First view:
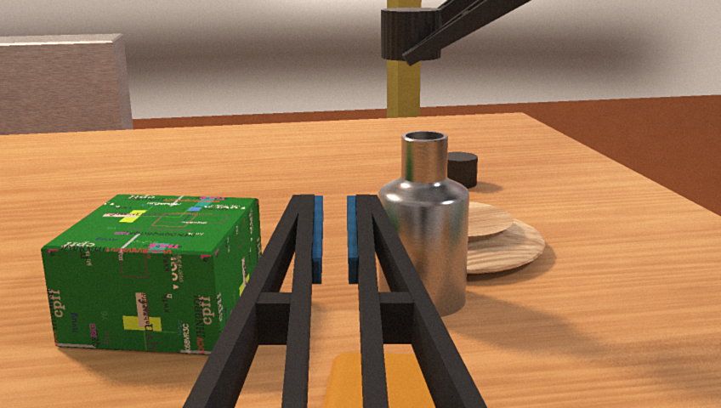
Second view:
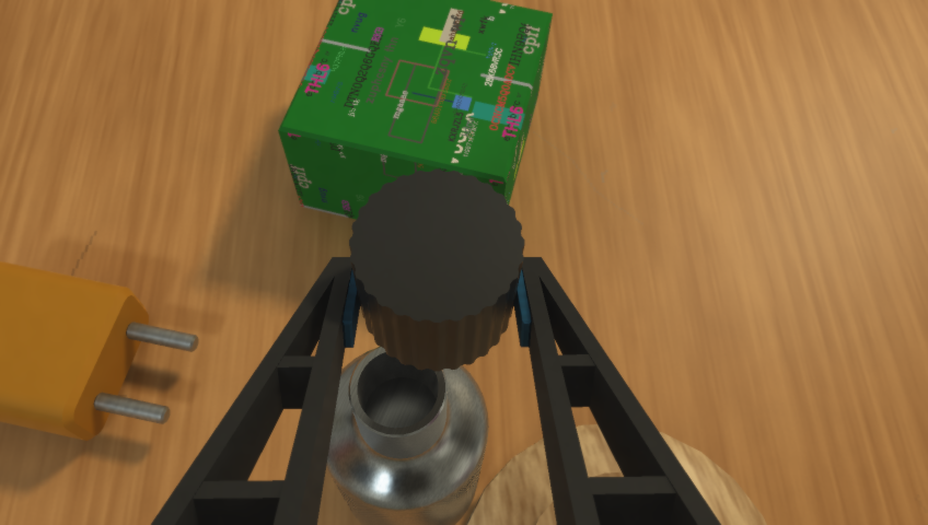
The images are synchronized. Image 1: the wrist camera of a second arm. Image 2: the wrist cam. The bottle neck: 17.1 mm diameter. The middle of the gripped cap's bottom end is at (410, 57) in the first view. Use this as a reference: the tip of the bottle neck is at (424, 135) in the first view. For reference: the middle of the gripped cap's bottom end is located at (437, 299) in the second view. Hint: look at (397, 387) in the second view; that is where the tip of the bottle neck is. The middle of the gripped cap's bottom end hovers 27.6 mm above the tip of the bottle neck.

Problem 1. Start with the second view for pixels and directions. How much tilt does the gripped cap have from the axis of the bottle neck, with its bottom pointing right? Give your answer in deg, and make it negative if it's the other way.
0.0

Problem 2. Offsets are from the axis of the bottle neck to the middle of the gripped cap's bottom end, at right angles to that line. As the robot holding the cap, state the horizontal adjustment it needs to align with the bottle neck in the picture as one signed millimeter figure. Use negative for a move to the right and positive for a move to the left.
+7.1 mm

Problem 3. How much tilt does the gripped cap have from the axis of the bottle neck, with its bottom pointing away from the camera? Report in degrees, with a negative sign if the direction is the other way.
0.0

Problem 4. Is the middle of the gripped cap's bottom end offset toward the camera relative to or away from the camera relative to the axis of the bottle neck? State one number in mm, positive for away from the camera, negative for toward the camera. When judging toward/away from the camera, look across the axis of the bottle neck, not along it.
3.4
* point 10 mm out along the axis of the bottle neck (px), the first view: (425, 108)
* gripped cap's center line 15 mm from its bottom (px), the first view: (411, 14)
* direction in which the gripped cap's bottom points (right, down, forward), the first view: [0.01, 0.95, 0.31]
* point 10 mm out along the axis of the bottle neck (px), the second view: (395, 368)
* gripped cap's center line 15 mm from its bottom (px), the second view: (437, 249)
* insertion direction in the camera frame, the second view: [-0.03, 0.46, 0.89]
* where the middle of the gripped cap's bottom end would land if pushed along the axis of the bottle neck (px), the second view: (437, 365)
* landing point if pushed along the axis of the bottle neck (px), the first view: (410, 132)

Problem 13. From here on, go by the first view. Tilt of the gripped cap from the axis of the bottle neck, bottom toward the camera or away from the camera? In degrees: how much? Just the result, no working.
0.0 deg
